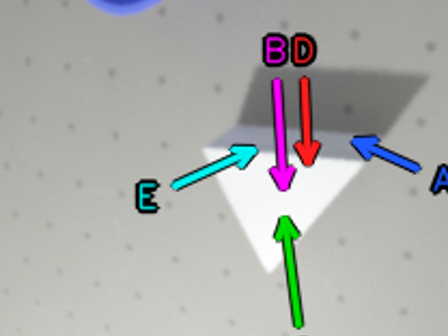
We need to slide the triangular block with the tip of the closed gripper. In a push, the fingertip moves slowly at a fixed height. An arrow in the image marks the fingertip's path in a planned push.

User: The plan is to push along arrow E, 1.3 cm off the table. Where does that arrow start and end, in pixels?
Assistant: From (175, 185) to (253, 150)

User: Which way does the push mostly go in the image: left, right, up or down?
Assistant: right

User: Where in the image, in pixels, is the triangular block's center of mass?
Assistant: (288, 182)

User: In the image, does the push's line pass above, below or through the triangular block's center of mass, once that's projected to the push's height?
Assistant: Above it

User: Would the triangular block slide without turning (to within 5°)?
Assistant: No.
